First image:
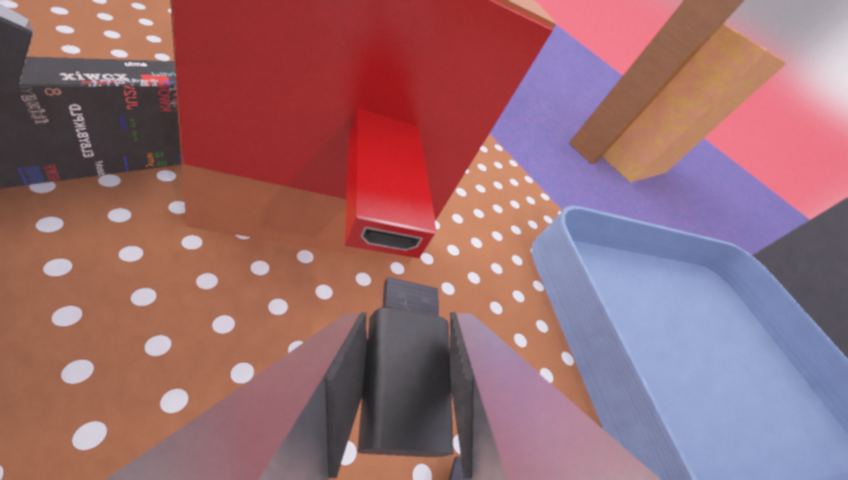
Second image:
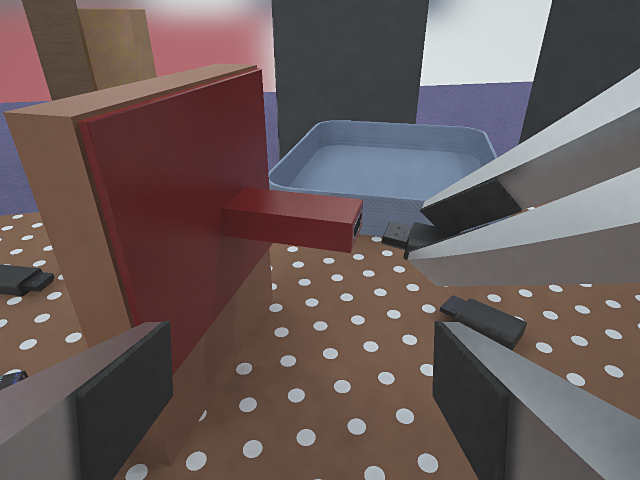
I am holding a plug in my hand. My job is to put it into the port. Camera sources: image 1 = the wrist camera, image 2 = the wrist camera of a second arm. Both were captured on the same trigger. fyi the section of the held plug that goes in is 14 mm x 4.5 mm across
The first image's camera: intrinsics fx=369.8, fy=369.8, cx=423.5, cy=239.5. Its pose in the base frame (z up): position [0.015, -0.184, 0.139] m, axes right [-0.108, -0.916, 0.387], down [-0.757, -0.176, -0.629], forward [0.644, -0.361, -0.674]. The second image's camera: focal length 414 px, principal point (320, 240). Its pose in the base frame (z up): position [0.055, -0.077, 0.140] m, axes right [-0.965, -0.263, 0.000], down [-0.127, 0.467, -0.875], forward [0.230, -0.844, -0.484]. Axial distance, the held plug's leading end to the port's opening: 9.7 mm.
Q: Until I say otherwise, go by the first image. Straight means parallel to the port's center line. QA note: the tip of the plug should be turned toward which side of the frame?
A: Left

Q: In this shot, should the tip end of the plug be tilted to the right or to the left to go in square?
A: It should be tilted to the left.

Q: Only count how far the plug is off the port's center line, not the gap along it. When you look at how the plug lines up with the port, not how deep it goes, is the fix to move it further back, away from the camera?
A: No

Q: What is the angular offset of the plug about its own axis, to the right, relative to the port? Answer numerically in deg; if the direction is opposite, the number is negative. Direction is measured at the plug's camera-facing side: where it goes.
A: 2

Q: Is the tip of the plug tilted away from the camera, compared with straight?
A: No

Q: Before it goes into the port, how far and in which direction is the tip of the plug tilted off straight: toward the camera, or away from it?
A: 4° toward the camera
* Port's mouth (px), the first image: (390, 239)
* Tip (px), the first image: (410, 286)
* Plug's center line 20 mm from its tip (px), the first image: (408, 364)
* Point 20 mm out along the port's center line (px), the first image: (395, 307)
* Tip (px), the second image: (385, 233)
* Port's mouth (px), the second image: (357, 225)
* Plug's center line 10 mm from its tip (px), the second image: (411, 240)
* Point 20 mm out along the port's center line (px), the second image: (413, 232)
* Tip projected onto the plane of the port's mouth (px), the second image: (360, 230)
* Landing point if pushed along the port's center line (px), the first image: (407, 256)

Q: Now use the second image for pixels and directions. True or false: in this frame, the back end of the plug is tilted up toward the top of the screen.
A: False

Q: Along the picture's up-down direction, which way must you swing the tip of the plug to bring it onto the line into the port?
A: Downward
